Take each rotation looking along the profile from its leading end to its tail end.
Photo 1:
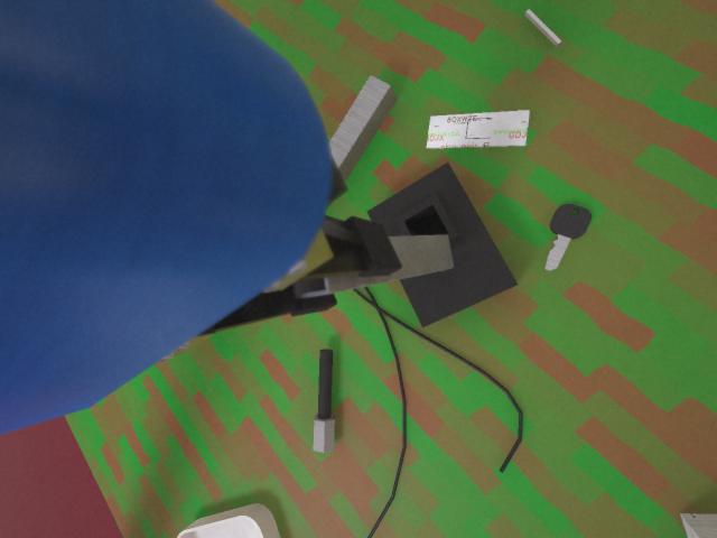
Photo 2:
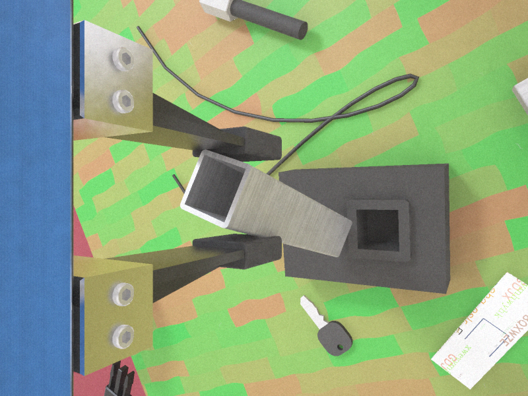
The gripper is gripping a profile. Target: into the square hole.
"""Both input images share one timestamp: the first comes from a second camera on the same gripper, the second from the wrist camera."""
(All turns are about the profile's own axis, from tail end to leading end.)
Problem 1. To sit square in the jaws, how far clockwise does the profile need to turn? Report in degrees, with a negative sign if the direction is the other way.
18.3
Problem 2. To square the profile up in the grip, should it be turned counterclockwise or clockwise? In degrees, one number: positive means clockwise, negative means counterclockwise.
18.3
